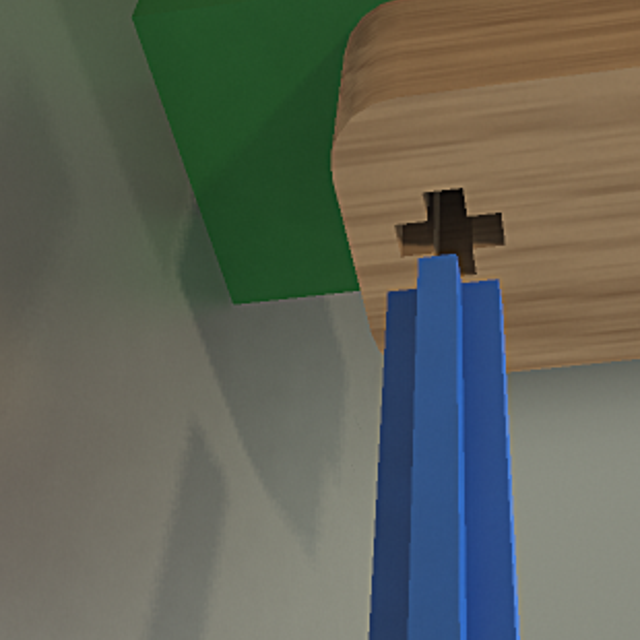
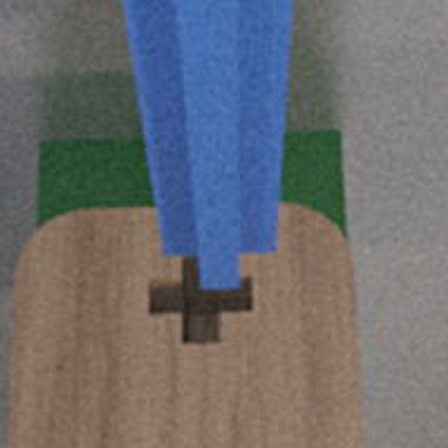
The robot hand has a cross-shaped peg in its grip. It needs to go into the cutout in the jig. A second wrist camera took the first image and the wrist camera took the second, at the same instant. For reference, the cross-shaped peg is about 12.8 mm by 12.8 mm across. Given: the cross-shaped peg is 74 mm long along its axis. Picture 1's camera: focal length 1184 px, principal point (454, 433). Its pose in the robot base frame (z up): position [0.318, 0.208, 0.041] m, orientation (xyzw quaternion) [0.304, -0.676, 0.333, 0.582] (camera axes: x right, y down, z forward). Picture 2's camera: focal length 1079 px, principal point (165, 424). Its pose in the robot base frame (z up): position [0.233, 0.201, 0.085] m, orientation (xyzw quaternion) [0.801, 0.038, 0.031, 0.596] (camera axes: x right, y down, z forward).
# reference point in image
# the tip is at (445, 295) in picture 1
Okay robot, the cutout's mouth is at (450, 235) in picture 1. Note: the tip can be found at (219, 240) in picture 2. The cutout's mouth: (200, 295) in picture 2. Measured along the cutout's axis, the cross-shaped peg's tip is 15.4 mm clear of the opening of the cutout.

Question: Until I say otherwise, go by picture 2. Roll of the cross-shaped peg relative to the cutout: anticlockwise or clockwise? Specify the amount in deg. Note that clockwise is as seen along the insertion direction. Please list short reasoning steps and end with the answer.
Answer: Across its tip, its midline runs from (170, 242) to (268, 238)
Matched to the cutout, that would run from (170, 242) to (268, 238)
So it's rolled about 0°
Answer: 0°
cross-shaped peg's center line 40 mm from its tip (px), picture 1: (445, 571)
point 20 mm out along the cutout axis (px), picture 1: (449, 339)
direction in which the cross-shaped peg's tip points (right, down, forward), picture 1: [0.00, -0.72, 0.70]
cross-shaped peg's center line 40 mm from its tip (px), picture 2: (209, 20)
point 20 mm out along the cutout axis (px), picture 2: (194, 223)
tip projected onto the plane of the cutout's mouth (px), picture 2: (221, 293)
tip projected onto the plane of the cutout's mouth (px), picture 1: (446, 217)
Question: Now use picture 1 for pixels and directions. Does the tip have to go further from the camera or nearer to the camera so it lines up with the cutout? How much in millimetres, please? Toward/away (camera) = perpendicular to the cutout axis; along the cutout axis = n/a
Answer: further, 2.7 mm
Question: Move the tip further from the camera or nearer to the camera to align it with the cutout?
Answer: further
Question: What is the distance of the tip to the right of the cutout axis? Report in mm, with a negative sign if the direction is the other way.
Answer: -0.5
